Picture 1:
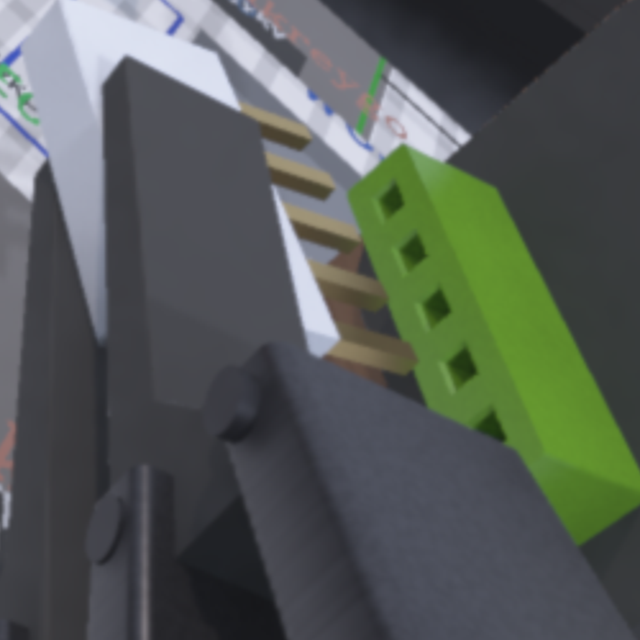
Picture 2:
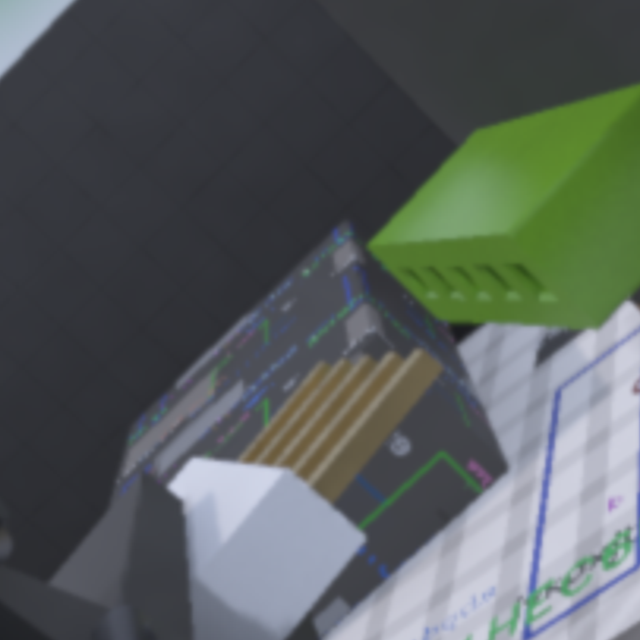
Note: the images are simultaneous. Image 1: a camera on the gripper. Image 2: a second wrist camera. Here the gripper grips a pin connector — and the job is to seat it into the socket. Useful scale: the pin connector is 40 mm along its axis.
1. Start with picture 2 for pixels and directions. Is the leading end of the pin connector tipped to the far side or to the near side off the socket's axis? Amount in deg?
4° to the far side

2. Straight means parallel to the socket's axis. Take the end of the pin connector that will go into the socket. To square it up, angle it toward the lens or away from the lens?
Toward the lens

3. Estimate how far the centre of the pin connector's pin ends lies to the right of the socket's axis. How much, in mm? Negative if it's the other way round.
-1.1

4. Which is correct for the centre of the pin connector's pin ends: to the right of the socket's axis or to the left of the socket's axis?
Left

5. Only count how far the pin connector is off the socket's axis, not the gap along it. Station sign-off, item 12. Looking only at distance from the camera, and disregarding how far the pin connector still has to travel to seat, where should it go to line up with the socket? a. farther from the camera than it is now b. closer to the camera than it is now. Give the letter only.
b

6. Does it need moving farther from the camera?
No.

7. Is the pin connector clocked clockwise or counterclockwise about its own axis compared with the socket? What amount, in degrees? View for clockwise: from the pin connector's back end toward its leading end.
2° counterclockwise

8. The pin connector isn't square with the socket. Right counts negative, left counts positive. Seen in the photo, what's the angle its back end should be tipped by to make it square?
3°

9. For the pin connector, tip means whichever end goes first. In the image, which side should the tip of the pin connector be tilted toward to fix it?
Right

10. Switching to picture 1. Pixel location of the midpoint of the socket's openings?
(432, 306)

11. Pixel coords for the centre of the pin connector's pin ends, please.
(351, 240)

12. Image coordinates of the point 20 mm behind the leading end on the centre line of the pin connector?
(221, 198)

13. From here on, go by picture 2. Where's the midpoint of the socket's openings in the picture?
(468, 282)

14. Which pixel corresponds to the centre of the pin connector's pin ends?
(375, 364)

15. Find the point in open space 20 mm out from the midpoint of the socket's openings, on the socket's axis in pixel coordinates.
(322, 438)

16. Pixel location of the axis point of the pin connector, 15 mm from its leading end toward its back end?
(276, 484)

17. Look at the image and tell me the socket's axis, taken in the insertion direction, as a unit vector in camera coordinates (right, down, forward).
[0.68, -0.73, 0.07]

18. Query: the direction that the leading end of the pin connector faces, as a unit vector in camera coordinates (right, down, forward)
[0.64, -0.76, 0.14]

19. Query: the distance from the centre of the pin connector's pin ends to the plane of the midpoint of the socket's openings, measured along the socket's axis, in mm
10.8

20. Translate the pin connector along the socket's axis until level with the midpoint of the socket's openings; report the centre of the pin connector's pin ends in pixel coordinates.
(451, 283)

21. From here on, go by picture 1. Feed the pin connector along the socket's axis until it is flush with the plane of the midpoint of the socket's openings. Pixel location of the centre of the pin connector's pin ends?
(415, 268)

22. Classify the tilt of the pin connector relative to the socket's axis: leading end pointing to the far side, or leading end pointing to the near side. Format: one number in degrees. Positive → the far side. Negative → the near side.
+2

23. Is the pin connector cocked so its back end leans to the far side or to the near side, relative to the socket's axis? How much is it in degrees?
2° to the near side
